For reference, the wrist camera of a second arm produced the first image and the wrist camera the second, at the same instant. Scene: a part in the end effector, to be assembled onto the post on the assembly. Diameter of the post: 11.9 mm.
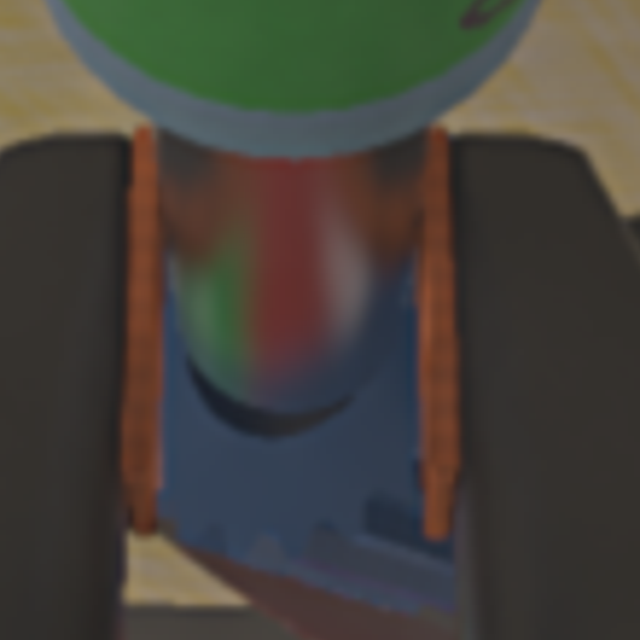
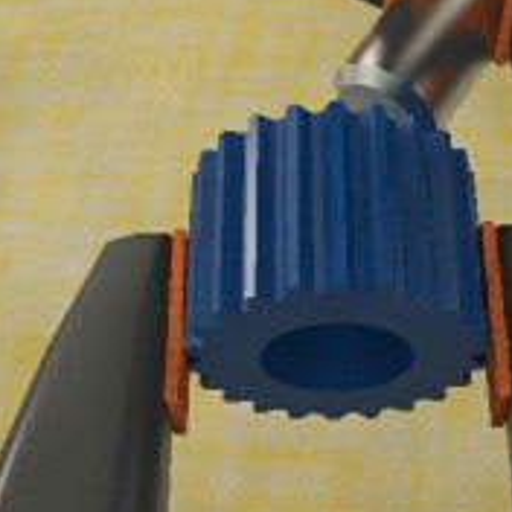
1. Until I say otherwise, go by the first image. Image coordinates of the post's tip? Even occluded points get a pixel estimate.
(290, 308)
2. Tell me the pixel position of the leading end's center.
(285, 316)
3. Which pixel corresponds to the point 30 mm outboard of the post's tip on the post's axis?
(289, 445)
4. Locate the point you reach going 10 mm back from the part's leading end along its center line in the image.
(379, 358)
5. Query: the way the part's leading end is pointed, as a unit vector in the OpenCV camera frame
[-0.55, -0.34, -0.76]
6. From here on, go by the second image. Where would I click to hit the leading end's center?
(332, 186)
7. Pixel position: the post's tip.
(377, 118)
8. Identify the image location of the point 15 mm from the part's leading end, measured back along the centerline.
(336, 325)
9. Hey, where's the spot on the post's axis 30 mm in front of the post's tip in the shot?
(199, 357)
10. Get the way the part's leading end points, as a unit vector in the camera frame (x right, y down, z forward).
[-0.01, -0.82, 0.57]
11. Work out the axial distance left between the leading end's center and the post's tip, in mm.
7.9 mm
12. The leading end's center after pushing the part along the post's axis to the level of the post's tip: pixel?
(375, 128)
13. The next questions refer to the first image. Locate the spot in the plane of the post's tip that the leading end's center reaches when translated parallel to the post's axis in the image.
(285, 273)
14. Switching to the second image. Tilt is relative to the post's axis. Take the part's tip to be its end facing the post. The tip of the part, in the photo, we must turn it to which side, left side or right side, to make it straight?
right
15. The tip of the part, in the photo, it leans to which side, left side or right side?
left
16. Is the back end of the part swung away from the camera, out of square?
No
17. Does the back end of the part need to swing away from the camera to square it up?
Yes
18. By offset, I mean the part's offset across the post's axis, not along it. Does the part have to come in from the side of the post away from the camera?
Yes
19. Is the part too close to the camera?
No.
